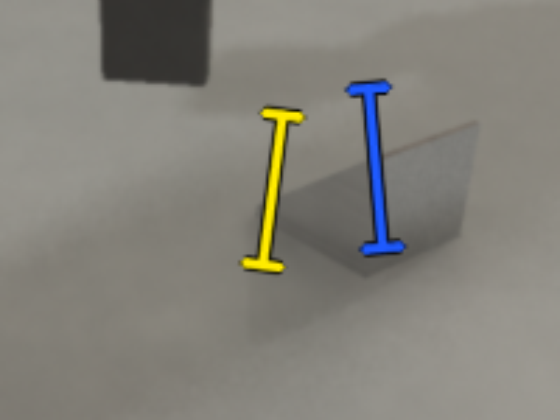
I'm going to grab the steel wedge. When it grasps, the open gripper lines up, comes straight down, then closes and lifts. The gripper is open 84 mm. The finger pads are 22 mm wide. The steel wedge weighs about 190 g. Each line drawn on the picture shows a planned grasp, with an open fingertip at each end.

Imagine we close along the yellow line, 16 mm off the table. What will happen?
It slips out of the fingers as they lift.
